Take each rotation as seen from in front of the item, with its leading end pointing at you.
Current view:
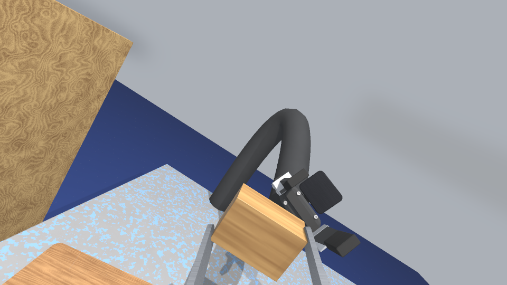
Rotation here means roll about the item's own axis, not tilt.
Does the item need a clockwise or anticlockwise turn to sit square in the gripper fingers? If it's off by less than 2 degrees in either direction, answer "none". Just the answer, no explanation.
clockwise
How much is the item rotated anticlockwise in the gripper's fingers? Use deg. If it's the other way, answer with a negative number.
31
